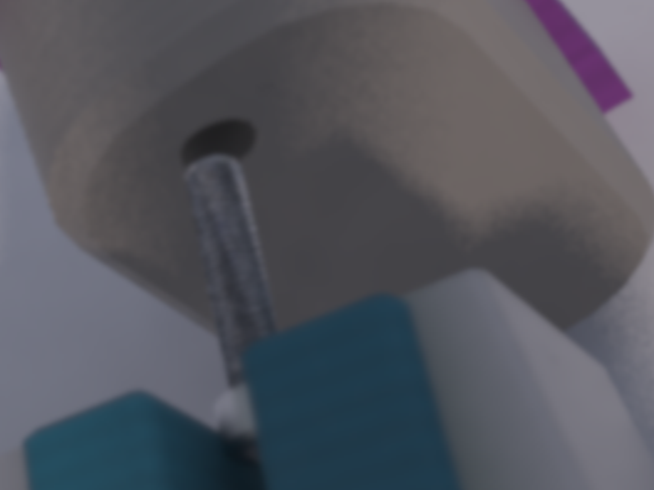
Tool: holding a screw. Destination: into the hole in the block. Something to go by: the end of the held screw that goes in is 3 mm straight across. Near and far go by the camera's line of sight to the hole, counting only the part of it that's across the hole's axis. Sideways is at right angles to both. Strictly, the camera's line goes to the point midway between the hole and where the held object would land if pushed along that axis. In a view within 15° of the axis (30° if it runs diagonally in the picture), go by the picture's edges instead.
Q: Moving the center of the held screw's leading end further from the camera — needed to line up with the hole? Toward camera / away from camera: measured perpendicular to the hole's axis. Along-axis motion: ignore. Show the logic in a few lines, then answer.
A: Tip at (212, 171), hole at (219, 148)
Gap along the axis ≈ 4.3 mm
Pushed straight in, it lands at (187, 115)
Its miss has a component of 42.4 px nearer to the camera
Scale that way ≈ 10.67 px/mm
Offset = 42.4 / 10.67 = 4.0 mm
Answer: yes
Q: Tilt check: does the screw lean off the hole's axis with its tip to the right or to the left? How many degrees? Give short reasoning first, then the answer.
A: Tip at (212, 171)
10 mm back along its center line: (246, 328)
If it were straight, that would be at (277, 315)
The difference has a component of 33.3 px to the left
At about 20.41 px/mm, that's 33.3 / 20.41 = 1.6 mm
Its rear end leans asin(1.6 / 10) = 9° that way, so its tip points to the right
Answer: right, 9°
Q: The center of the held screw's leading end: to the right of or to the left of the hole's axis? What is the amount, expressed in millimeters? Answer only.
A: left, 0.8 mm
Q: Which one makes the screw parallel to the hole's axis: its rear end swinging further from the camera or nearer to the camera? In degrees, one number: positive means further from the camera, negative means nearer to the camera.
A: -2
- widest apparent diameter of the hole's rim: 81 px
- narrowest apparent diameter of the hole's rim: 47 px
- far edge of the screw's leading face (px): (219, 185)
